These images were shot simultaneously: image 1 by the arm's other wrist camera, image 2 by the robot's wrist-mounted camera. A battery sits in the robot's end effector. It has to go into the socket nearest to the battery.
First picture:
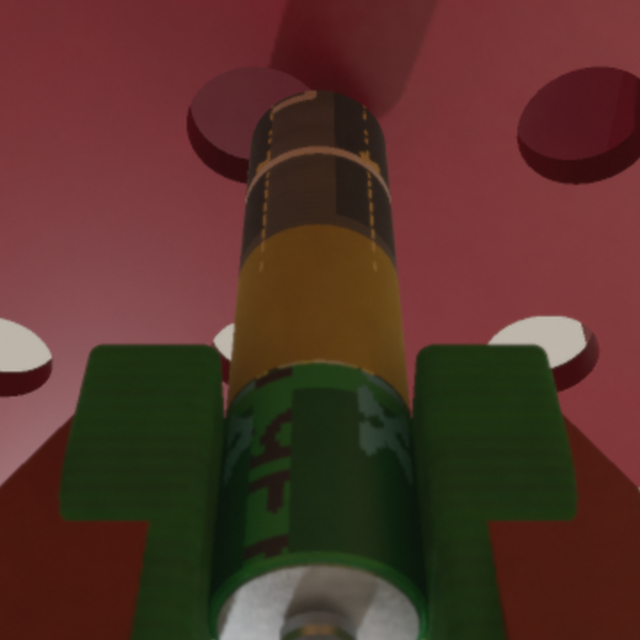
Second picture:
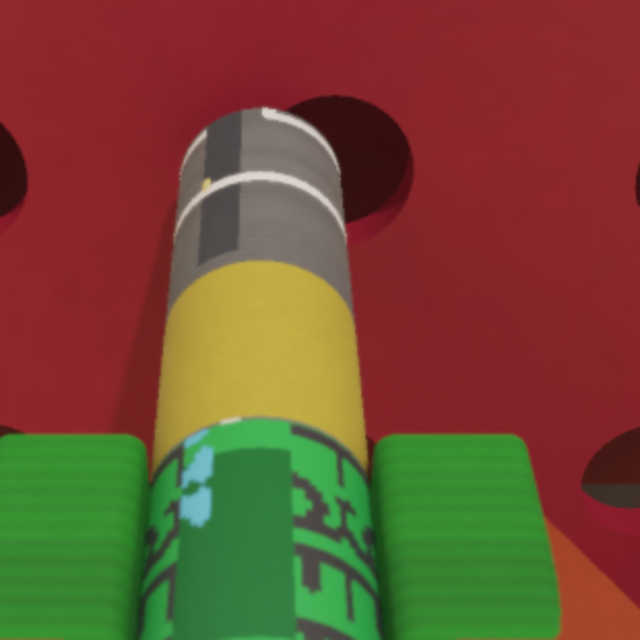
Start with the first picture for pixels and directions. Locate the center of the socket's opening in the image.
(256, 128)

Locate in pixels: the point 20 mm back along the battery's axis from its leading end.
(318, 309)

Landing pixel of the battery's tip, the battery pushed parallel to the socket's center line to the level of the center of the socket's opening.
(318, 134)

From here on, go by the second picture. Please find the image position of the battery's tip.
(260, 178)

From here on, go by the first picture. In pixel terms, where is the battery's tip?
(318, 149)

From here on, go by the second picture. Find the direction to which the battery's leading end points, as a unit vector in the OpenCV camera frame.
[0.00, -0.63, 0.77]

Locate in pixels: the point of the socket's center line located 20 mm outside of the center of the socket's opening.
(348, 326)

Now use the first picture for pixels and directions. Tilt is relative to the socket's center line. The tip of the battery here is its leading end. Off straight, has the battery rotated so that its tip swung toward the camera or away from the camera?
Away from the camera

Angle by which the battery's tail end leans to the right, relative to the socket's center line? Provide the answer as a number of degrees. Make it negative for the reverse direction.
0

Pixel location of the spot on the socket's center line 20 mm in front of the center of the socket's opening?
(245, 302)

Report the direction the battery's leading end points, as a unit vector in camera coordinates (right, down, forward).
[0.00, -0.63, 0.77]

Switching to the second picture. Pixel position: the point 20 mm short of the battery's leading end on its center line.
(260, 362)

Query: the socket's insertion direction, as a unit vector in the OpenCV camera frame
[0.00, -0.56, 0.83]

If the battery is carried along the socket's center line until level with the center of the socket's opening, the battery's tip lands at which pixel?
(260, 166)

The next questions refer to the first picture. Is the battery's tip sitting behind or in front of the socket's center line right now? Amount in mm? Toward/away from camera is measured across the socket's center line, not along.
0.3 mm behind

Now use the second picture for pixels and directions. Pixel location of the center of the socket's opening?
(331, 174)

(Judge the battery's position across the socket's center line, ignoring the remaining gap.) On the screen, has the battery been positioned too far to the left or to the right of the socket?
It has been positioned too far to the left.

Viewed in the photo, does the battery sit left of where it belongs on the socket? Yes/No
Yes
